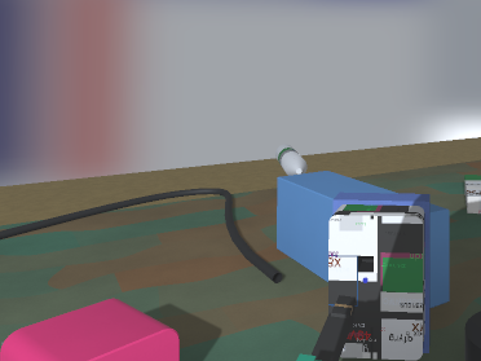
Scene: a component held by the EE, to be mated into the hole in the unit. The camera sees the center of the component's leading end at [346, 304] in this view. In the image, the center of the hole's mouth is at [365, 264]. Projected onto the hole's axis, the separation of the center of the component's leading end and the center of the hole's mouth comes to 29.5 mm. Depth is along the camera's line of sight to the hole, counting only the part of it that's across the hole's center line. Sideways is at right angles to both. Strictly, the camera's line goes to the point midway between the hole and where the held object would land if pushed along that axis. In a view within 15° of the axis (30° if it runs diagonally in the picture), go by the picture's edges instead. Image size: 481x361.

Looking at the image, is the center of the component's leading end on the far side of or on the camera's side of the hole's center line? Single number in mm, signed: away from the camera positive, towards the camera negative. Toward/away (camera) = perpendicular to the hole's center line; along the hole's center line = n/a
3
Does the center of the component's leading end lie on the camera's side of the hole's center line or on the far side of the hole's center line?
far side
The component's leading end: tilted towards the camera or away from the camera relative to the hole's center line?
away
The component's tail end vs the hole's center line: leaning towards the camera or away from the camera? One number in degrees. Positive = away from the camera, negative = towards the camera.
-3
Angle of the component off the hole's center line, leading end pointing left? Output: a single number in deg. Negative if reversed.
0
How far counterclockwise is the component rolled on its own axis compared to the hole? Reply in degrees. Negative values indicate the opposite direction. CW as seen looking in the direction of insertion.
-6
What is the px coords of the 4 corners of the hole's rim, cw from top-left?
[357, 255], [373, 256], [373, 272], [357, 272]
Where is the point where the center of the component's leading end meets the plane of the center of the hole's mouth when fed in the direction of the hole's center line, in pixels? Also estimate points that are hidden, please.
[361, 269]
